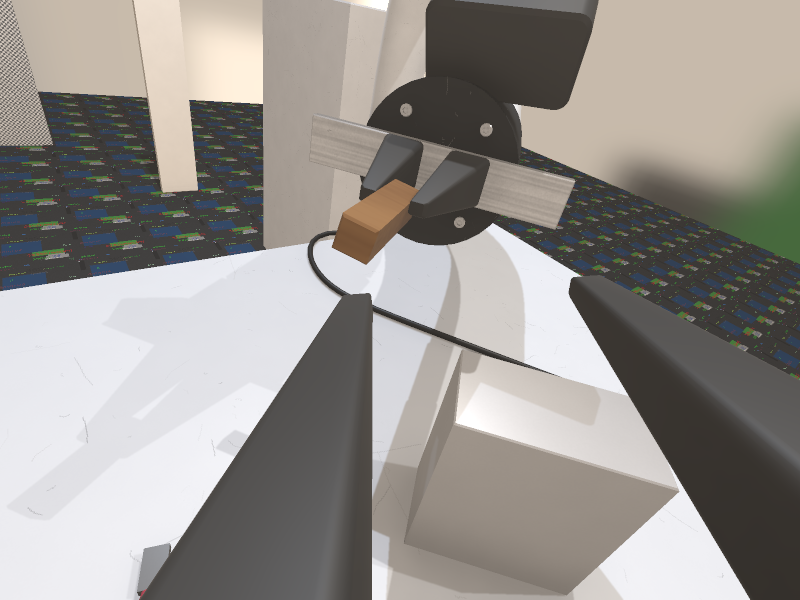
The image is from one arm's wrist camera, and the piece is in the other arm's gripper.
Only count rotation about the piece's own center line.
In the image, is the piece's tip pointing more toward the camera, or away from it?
Toward
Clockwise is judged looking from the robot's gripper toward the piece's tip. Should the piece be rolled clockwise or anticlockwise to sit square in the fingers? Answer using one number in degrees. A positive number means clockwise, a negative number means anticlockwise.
+10
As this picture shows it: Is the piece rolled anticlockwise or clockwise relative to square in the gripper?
Clockwise
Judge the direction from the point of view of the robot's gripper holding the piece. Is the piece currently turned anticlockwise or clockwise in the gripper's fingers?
Anticlockwise
